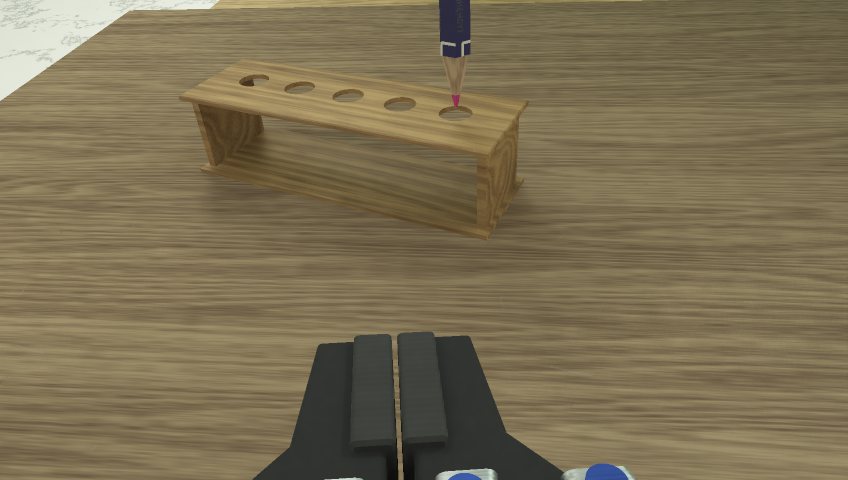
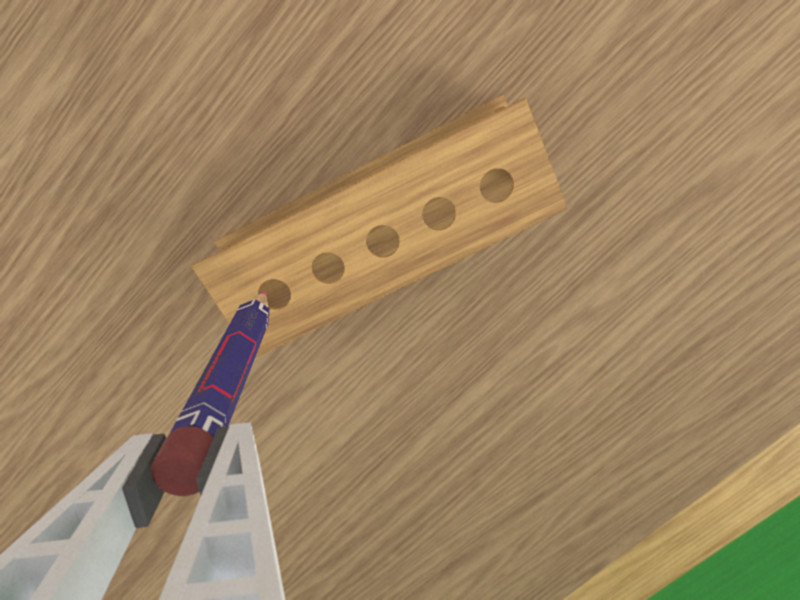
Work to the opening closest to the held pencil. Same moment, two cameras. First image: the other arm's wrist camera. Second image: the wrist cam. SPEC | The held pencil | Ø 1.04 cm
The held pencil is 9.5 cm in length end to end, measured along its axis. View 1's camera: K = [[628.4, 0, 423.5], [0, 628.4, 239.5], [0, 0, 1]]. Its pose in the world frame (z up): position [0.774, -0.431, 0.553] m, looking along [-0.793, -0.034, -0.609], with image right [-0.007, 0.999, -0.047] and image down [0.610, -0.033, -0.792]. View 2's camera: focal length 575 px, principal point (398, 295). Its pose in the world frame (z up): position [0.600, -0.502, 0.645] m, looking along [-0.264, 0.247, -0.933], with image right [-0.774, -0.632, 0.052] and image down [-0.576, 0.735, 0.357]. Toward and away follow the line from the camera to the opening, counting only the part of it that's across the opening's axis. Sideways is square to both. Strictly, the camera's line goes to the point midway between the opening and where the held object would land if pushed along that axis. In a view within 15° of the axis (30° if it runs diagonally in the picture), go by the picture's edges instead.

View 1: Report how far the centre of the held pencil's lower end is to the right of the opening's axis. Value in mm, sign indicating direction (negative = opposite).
0.2
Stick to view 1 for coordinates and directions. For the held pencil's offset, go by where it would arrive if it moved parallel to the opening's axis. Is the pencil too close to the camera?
Yes.
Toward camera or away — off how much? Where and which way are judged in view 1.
3.3 mm toward the camera.
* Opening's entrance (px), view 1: (455, 113)
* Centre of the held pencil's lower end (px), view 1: (456, 106)
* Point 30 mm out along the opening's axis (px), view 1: (454, 23)
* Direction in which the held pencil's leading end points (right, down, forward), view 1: [0.05, 0.79, 0.61]
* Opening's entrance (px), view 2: (274, 294)
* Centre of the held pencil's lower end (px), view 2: (264, 293)
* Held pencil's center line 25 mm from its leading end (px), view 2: (250, 323)
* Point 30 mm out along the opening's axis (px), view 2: (259, 330)
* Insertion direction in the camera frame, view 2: [-0.05, -0.36, 0.93]
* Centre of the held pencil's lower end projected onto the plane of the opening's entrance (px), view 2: (266, 289)
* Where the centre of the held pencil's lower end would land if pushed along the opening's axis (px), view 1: (456, 117)
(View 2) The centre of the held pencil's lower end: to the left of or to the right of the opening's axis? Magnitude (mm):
3.3 mm left
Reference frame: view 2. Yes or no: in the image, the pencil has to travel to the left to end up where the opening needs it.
No
